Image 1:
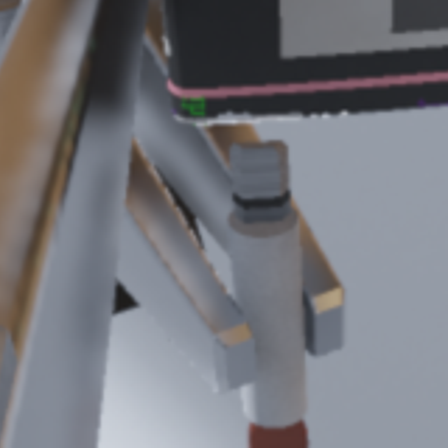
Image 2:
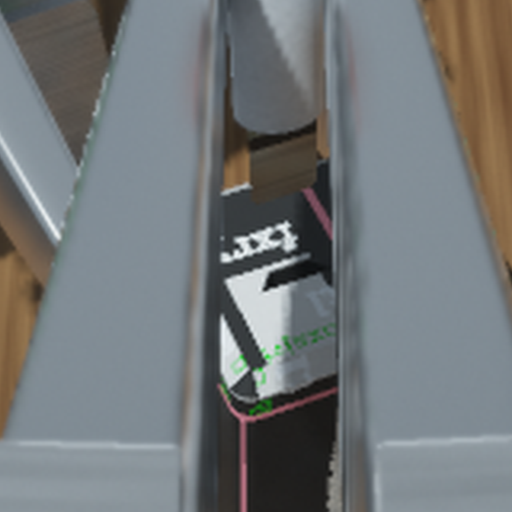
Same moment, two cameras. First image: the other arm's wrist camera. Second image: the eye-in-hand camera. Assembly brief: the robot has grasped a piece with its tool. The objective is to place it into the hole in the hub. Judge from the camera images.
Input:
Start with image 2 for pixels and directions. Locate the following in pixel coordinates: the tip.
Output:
(281, 191)
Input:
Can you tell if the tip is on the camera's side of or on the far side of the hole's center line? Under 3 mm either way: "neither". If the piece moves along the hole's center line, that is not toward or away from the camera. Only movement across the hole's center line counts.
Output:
neither
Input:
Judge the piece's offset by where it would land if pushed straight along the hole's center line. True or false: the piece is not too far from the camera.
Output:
True
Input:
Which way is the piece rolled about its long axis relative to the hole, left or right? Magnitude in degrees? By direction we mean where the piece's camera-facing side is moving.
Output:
0 degrees
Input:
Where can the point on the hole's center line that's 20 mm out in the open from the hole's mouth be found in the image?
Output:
(297, 144)
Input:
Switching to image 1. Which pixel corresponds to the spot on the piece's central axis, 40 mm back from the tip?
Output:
(274, 387)
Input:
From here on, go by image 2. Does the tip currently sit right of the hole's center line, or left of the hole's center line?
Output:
left
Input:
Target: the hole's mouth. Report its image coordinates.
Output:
(293, 272)
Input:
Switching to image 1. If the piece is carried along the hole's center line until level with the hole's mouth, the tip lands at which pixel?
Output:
(253, 37)
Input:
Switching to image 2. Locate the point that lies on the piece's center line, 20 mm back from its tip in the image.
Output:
(276, 26)
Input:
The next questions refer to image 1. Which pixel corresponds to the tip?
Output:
(258, 144)
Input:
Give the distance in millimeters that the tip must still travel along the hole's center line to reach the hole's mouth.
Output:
15 mm
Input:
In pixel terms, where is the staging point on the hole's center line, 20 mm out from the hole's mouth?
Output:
(278, 180)
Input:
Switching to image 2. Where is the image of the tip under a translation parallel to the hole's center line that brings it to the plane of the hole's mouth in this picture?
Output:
(279, 287)
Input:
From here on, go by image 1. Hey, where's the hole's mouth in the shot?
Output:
(273, 42)
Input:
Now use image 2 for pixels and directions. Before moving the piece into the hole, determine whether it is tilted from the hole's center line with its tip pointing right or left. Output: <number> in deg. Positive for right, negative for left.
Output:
2
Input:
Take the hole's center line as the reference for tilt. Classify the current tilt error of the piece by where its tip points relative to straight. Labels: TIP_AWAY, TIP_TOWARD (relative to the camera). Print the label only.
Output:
TIP_TOWARD
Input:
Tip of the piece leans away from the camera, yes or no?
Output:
No
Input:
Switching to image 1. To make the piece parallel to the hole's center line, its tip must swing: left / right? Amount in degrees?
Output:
right, 1 degree
